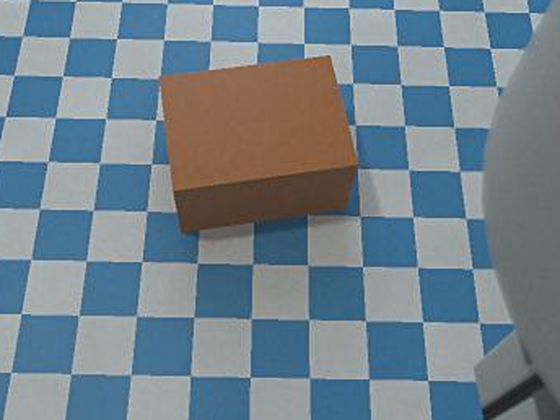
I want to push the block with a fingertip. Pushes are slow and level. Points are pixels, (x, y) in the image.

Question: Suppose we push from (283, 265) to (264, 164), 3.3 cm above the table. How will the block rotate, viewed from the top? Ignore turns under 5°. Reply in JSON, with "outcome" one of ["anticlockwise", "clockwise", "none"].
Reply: {"outcome": "none"}
